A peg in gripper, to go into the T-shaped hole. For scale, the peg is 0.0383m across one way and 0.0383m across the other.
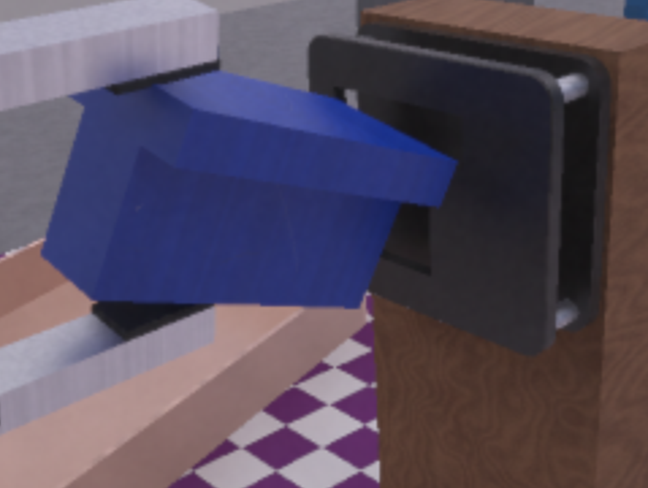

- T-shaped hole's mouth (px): (397, 185)
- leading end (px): (362, 211)
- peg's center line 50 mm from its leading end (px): (180, 186)
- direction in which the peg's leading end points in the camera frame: [0.66, 0.04, 0.75]
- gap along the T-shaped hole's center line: 18 mm
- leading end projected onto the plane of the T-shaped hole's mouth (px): (419, 189)
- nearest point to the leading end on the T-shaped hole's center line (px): (339, 206)
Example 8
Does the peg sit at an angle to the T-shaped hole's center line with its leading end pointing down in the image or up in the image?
down
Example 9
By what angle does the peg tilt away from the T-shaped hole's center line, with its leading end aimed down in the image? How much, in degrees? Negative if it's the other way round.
19
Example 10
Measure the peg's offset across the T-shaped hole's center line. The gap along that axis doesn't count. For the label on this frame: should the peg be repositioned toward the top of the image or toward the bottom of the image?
Top
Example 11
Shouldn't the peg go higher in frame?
Yes
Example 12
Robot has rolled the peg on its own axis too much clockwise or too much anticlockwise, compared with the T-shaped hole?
clockwise
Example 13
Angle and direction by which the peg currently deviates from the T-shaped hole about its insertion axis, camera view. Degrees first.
10° clockwise
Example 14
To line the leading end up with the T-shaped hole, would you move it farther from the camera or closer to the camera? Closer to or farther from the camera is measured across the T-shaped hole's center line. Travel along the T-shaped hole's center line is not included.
farther
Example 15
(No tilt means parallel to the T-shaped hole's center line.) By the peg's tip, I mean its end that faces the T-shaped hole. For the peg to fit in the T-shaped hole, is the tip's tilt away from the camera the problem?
Yes
